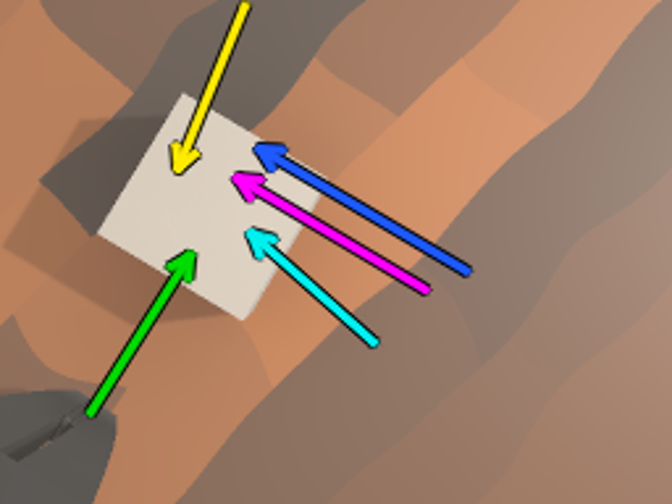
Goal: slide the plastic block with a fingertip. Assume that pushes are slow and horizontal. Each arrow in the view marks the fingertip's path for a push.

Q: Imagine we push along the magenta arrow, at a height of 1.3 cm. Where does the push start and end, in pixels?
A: From [425, 289] to [237, 178]

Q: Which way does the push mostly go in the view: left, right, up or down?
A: left

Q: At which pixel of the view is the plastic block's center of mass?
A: [219, 208]

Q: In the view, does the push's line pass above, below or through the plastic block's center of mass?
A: Above it

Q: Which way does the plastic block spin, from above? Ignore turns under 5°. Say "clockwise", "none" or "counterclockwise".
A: counterclockwise
